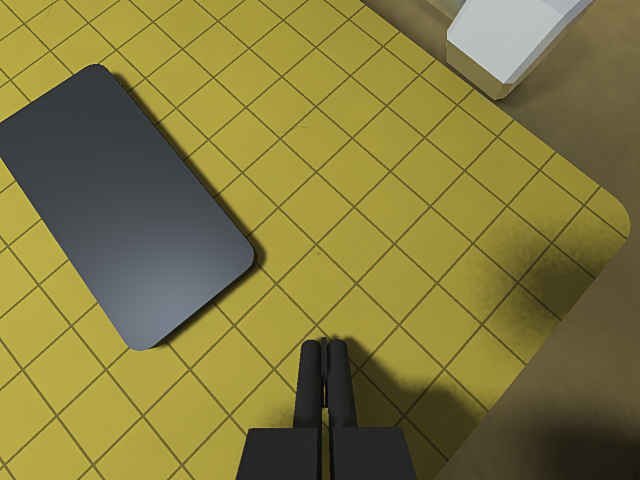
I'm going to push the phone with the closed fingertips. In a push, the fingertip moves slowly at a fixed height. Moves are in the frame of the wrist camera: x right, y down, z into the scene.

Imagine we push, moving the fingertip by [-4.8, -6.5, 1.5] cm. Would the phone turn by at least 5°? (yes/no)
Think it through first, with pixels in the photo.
The push goes from [324, 354] to [223, 208].
In the photo, it goes mostly up.
The center of mass is at [121, 195].
The push's line passes right of the center of mass.
Pushing up, right of the center of mass, turns it counterclockwise.
Answer: yes

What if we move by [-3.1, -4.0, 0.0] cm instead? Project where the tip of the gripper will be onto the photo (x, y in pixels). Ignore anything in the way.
[252, 261]

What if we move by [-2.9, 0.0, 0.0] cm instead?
[256, 354]
